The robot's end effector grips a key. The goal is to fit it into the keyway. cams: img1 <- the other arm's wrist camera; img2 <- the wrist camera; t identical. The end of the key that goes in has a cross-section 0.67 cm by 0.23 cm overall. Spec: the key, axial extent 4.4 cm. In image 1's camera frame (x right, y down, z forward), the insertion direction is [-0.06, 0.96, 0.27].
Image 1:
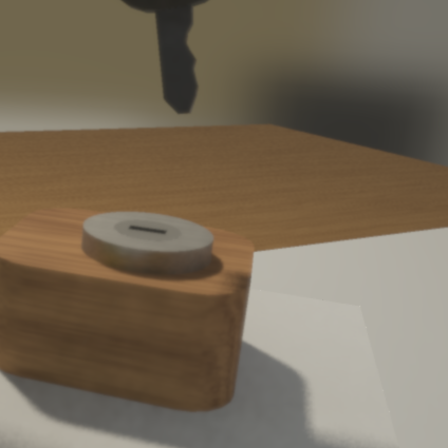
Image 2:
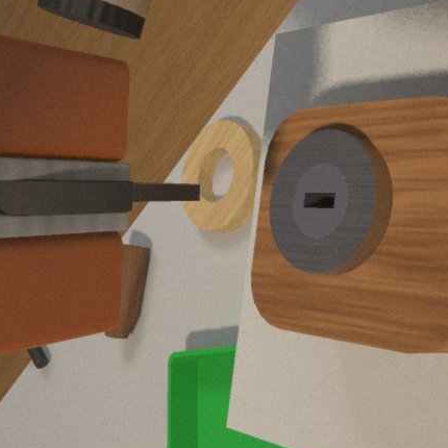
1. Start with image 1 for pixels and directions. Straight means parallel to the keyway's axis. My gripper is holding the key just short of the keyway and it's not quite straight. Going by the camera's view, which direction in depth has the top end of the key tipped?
Away from the camera
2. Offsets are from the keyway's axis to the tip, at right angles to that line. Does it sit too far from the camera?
Yes.
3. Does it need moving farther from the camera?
No.
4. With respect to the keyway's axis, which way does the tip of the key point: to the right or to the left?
right
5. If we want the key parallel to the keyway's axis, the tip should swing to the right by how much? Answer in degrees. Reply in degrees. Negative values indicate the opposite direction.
-11.8
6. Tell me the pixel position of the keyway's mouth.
[147, 230]
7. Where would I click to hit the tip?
[184, 113]
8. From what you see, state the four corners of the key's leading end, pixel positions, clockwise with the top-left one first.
[178, 114], [189, 112], [190, 113], [179, 114]
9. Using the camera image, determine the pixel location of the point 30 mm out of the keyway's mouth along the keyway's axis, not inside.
[164, 70]
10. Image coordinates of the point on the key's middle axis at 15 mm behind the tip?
[176, 31]
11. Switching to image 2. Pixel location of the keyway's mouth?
[319, 200]
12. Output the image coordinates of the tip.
[195, 191]
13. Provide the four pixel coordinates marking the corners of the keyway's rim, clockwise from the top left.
[305, 192], [335, 192], [333, 208], [303, 207]
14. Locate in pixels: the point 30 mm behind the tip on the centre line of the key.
[20, 191]
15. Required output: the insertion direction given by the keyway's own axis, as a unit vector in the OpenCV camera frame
[0.65, 0.16, 0.74]
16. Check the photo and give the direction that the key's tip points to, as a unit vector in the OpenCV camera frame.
[0.48, 0.00, 0.88]
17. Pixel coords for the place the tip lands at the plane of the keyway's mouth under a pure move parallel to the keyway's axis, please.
[300, 212]
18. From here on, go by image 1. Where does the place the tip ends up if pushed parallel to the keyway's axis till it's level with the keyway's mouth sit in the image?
[171, 230]
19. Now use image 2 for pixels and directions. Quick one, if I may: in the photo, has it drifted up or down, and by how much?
Down, 2.6 mm
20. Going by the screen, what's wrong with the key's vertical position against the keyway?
It's low
